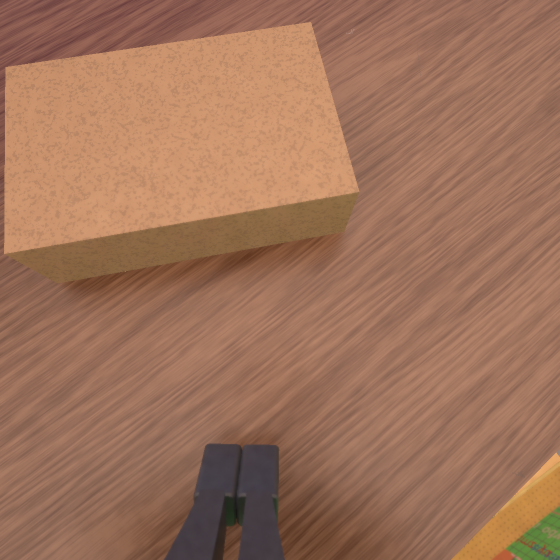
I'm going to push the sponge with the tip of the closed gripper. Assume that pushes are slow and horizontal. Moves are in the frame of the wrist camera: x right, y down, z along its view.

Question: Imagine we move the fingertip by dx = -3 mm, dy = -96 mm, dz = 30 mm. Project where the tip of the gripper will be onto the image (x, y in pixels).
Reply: (240, 154)

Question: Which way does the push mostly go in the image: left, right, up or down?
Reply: up

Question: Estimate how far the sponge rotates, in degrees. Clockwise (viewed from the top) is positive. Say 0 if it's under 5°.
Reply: -20
